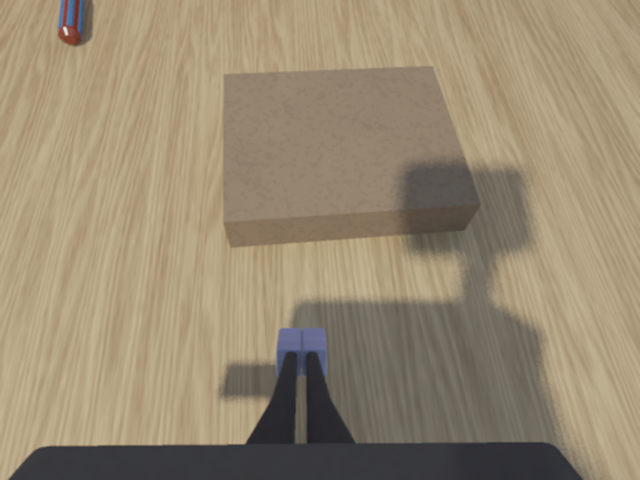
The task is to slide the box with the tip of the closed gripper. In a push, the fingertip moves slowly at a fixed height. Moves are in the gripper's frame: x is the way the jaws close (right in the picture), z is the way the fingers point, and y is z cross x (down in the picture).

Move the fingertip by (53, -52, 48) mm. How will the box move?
It slides, and turns counterclockwise by about 15° (seen from above).

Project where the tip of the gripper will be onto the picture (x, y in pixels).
(415, 192)

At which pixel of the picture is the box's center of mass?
(339, 149)
